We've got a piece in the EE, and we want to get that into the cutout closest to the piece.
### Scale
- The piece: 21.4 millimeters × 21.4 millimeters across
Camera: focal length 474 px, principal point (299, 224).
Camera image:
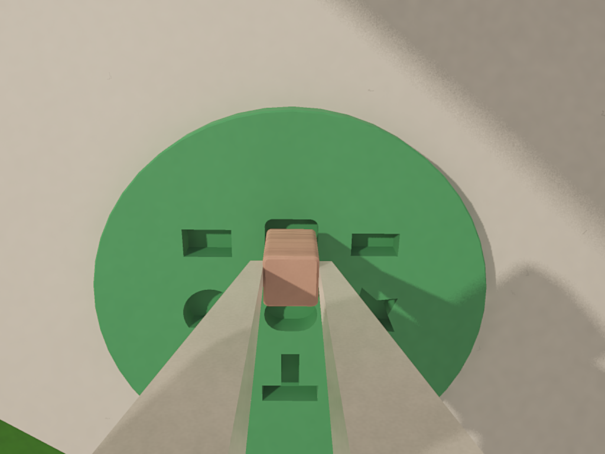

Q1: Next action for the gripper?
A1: It's lined up and straight, so push it straight in.
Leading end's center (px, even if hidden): (291, 250)
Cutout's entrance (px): (291, 244)
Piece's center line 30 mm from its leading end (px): (290, 281)
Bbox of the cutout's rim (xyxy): [264, 218, 318, 268]
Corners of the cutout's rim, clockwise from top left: (264, 218), (318, 219), (317, 268), (265, 268)
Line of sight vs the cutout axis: 22 degrees
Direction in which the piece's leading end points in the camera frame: [-0.01, -0.34, 0.94]
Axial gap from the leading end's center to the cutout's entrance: 8 mm
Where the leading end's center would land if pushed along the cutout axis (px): (291, 244)
